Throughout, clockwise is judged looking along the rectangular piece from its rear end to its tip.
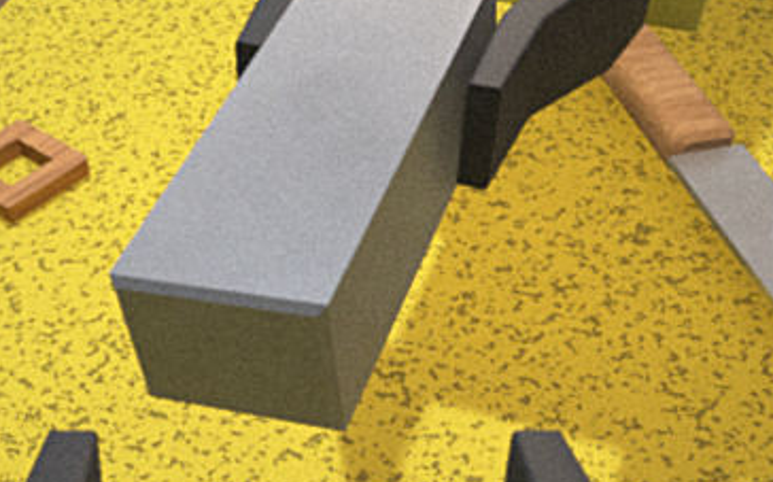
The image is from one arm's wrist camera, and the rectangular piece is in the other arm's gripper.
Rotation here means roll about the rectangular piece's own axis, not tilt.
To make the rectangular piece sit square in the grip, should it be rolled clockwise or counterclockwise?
Counterclockwise
